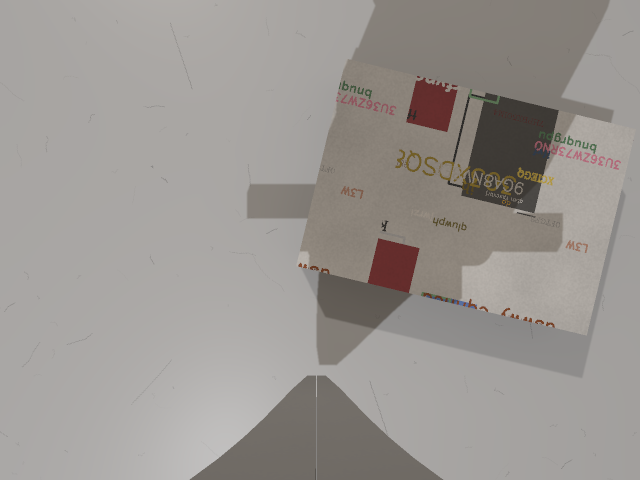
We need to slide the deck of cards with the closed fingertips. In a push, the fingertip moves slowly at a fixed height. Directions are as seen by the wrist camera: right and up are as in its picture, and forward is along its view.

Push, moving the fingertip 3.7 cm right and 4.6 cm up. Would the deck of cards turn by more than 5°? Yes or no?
No

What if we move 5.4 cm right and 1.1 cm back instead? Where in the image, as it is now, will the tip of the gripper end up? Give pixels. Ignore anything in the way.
(490, 403)

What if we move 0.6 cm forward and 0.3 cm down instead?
(316, 390)
